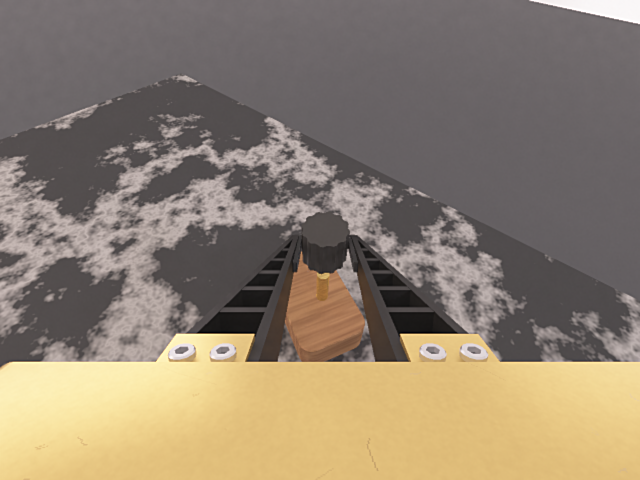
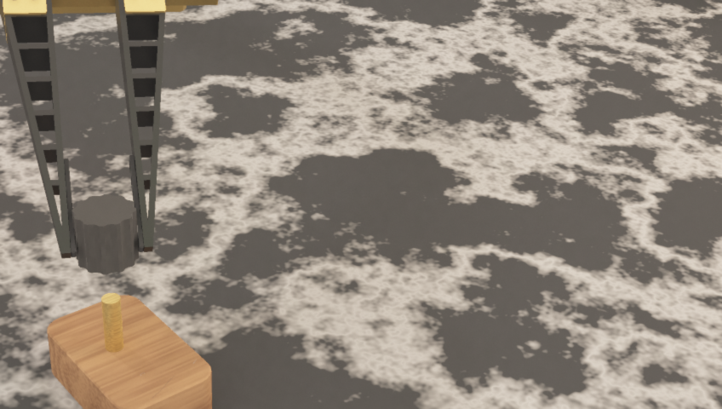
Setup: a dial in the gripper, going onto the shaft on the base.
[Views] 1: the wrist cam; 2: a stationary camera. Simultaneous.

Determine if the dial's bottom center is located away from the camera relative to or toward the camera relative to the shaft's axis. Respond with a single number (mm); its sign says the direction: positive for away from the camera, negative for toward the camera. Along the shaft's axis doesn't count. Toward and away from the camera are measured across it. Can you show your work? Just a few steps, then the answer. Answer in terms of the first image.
The first image: bottom at [324, 256], shaft at [323, 273]
The second image: bottom at [107, 257], shaft at [110, 298]
Let g be the gap along the axis, d the offset away from the first image's camera, and s the offset to the right in the first image
s ≈ 0.0 mm
In the first image it looks 9.4 mm out along the axis: 0.58 g + 0.82 d = 9.4
In the second image it looks 16.0 mm out along the axis: 0.82 g - 0.58 d = 16.0
Solving: g = 18.4 mm, d = -1.6 mm
Answer: -1.6
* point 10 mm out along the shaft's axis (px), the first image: [323, 263]
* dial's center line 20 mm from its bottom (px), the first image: [325, 230]
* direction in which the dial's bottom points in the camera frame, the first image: [-0.03, 0.65, 0.76]
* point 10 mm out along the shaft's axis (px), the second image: [109, 277]
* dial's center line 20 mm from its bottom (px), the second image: [104, 213]
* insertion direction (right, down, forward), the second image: [-0.06, 0.86, 0.51]
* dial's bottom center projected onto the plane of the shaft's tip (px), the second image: [110, 296]
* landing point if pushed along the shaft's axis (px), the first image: [323, 276]
